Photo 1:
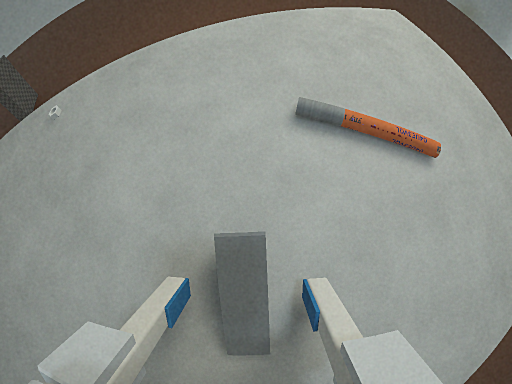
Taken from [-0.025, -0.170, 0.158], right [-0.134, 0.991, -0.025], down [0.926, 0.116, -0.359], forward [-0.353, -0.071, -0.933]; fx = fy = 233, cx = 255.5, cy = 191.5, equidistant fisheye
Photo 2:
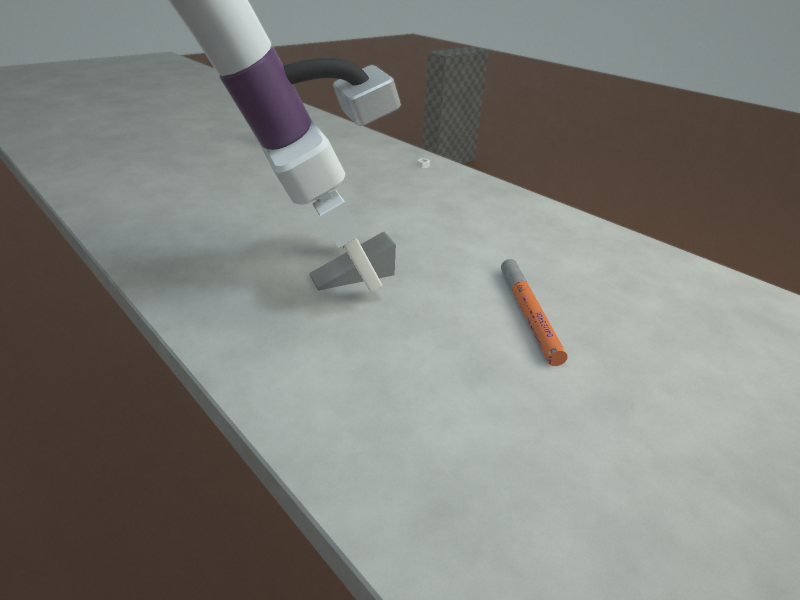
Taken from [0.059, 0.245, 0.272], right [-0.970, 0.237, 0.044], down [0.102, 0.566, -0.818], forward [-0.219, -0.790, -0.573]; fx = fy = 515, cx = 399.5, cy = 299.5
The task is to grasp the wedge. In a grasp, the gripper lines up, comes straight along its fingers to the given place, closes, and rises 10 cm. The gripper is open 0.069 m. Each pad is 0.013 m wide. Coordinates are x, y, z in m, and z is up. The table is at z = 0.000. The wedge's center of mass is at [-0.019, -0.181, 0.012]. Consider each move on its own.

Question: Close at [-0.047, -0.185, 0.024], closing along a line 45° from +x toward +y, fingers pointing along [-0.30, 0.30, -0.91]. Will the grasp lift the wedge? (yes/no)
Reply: no

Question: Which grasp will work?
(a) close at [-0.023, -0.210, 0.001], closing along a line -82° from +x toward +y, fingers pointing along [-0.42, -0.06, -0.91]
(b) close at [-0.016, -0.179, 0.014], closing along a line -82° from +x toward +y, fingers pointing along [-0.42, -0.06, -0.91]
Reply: (b)

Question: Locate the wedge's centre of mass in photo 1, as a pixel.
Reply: [244, 283]

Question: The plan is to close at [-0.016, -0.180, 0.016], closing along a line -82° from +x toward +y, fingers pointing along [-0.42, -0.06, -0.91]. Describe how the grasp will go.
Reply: It's held firmly, and lifts cleanly.

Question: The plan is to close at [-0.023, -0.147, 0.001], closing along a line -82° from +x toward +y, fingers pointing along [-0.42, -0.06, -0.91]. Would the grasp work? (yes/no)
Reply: no

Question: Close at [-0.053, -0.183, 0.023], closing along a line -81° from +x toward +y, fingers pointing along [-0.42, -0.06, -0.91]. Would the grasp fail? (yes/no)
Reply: no

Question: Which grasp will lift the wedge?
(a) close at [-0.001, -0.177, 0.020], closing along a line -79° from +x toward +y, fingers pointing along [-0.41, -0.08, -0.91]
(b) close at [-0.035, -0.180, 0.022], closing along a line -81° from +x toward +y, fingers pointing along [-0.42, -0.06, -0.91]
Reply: (b)

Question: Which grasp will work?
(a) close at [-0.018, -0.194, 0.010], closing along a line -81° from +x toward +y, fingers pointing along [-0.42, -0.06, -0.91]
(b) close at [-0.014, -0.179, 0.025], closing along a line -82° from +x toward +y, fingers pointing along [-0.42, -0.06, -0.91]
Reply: (a)

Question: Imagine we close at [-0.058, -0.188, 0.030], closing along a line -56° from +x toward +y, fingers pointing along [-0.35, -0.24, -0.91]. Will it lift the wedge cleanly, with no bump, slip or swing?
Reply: No.

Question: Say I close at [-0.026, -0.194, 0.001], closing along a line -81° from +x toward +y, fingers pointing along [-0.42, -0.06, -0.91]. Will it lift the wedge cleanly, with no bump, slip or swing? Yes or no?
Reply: No
